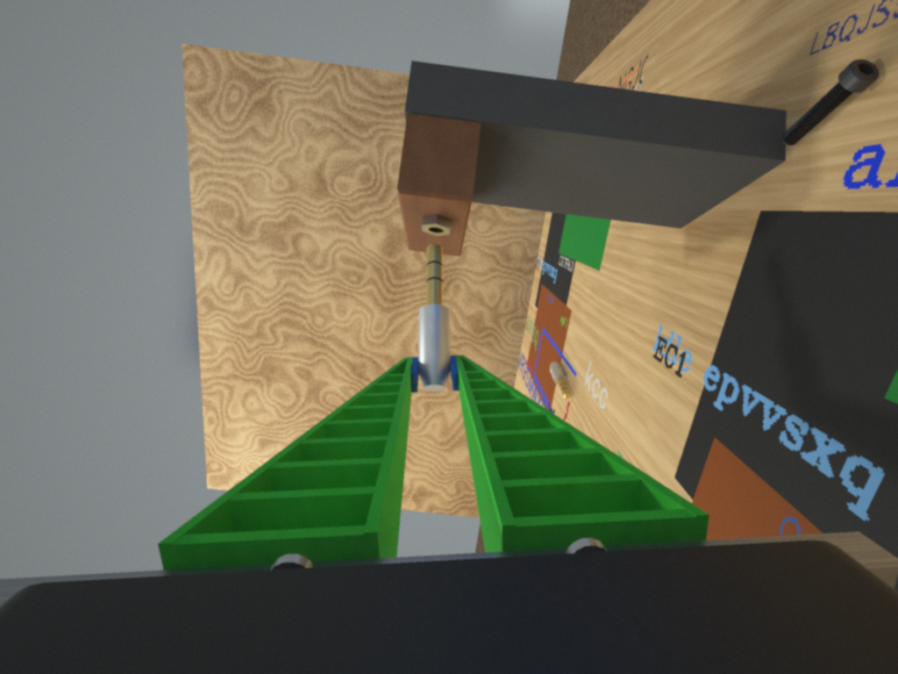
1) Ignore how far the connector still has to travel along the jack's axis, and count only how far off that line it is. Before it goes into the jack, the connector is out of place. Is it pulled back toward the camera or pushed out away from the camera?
Pulled back

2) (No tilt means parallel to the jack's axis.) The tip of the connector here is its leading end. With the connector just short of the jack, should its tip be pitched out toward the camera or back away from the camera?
Out toward the camera

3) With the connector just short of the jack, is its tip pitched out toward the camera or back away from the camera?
Back away from the camera

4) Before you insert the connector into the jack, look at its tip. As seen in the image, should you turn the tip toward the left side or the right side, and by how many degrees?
The right side, 6 degrees

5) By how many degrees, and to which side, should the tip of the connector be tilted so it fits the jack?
6° to the right
